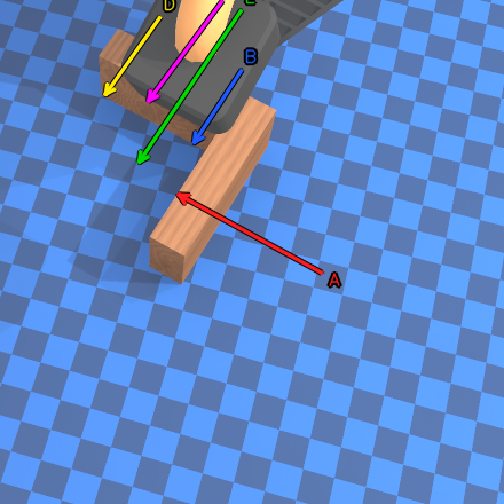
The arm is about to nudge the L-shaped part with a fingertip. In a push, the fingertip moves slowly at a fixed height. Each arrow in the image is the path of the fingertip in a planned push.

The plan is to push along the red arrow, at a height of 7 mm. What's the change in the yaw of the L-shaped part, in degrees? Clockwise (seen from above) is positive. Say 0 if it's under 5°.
20
